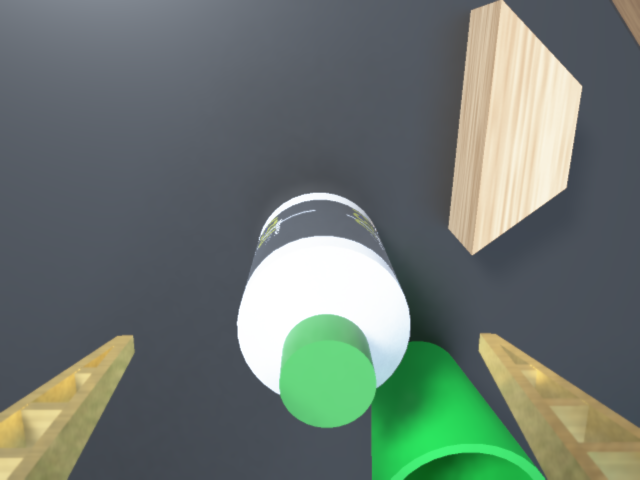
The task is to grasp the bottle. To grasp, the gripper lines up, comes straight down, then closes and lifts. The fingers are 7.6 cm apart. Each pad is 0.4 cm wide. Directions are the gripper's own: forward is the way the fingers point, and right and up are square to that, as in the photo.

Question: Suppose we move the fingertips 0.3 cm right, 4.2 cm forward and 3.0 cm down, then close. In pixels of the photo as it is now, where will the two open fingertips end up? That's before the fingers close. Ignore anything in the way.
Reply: [192, 372] and [443, 370]

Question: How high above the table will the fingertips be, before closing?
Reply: 11.7 cm

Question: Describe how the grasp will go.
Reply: It's held firmly, and lifts cleanly.

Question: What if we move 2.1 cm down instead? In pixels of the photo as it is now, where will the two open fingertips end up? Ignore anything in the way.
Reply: [141, 429] and [472, 426]

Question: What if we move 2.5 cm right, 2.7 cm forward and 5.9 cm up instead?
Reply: [251, 65] and [571, 66]
